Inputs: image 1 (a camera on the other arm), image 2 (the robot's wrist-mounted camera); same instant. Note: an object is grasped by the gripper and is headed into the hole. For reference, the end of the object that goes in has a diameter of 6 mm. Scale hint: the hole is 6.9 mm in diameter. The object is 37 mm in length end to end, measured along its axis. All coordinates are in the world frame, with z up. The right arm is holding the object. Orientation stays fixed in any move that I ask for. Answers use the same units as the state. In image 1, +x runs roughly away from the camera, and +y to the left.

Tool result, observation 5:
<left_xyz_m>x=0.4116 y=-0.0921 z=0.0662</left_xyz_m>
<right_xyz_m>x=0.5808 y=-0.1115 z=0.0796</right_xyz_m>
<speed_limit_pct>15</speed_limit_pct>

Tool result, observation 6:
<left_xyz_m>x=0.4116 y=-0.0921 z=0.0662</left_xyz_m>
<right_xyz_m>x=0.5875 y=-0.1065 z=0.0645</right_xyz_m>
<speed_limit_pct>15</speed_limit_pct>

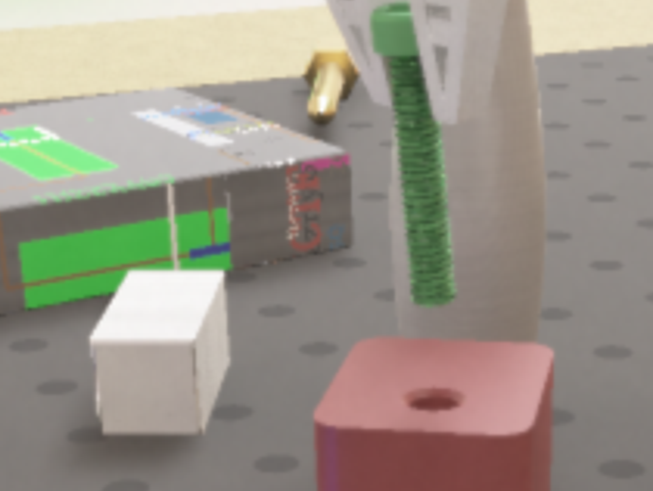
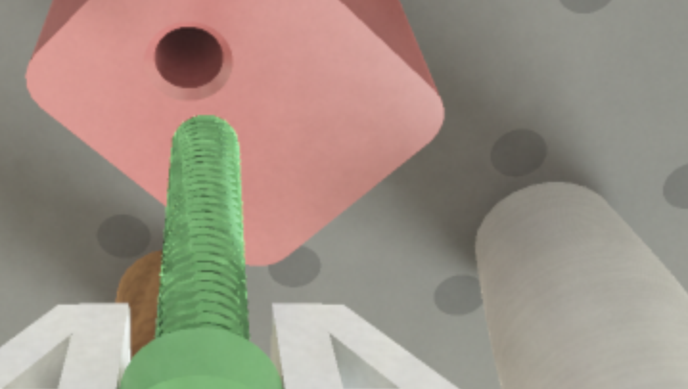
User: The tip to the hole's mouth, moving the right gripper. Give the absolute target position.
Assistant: x=0.5853 y=-0.1061 z=0.0514
